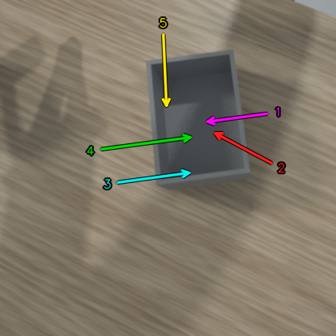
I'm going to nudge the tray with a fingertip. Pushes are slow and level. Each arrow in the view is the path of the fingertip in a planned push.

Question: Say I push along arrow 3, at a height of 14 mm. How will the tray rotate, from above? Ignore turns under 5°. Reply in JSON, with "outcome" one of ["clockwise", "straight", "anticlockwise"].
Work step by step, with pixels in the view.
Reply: The push goes from [118, 182] to [189, 172].
In the view, it goes mostly right.
The center of mass is at [200, 123].
The push's line passes below the center of mass.
Pushing right, below the center of mass, turns it counterclockwise.
Answer: {"outcome": "anticlockwise"}
